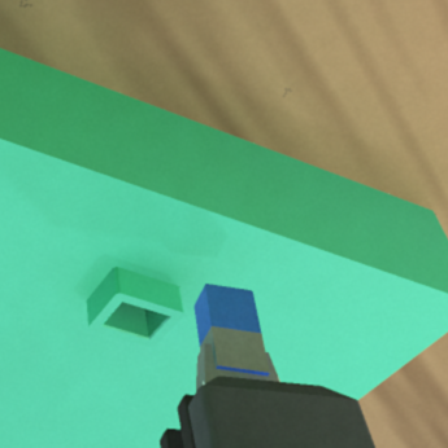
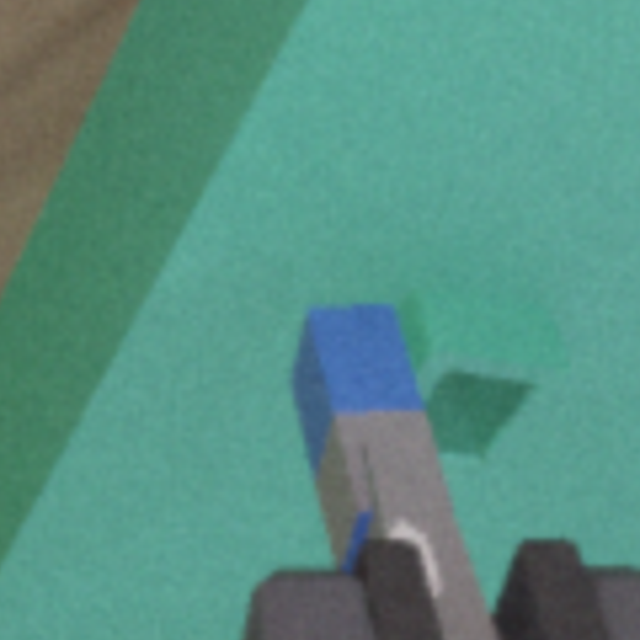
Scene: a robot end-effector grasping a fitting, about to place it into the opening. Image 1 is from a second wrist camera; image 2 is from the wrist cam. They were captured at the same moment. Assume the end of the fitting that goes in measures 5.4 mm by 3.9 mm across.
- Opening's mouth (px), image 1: x=135, y=321
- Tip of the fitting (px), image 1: x=222, y=296
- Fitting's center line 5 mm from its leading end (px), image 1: x=229, y=334
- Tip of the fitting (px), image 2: x=339, y=340
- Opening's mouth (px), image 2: x=464, y=417
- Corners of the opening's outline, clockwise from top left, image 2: x=448, y=372, x=537, y=386, x=480, y=460, x=394, y=448
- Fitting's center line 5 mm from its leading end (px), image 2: x=364, y=433
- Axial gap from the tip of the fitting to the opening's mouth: 1.2 mm
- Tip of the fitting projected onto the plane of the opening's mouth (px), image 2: x=334, y=319
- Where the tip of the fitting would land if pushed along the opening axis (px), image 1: x=220, y=288
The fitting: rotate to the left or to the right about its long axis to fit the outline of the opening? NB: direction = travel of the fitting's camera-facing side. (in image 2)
Right
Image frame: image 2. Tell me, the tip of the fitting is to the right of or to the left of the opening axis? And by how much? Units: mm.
Left, 4.6 mm
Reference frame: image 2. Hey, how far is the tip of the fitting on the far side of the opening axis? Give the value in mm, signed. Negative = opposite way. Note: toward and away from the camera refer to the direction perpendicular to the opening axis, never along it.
-9.8
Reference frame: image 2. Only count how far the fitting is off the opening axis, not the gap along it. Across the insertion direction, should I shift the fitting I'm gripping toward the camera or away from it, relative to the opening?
I should shift it away from the camera.
